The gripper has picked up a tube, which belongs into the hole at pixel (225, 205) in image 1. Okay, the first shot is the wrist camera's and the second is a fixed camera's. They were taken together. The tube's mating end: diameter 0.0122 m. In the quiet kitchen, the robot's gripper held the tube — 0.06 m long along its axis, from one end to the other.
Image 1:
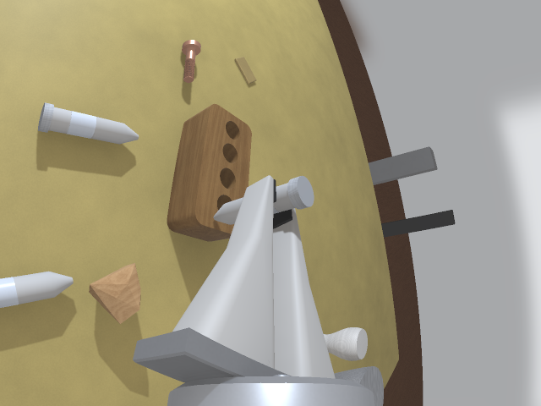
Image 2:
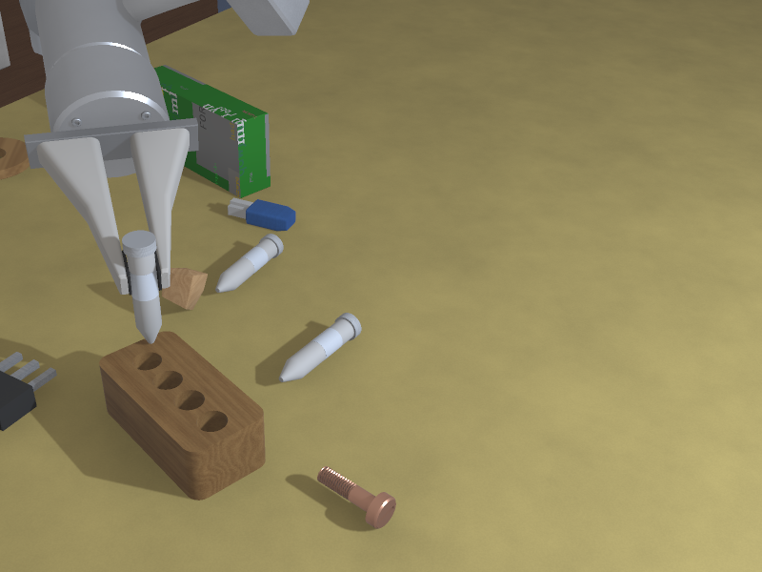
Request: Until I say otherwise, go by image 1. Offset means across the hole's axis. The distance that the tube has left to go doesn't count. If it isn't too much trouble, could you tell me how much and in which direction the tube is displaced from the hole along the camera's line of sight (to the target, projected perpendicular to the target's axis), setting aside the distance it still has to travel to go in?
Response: 12 mm toward the camera
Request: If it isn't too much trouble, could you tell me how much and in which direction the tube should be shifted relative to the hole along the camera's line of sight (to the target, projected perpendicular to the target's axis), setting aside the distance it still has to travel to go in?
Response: 12 mm away from the camera
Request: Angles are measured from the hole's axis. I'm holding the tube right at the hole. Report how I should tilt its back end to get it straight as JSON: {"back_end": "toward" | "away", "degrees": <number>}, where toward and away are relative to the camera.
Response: {"back_end": "toward", "degrees": 1.9}
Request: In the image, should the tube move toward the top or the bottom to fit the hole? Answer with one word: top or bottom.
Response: top
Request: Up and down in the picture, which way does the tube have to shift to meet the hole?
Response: Up
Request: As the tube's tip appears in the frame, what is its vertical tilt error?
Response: Tip tilted down
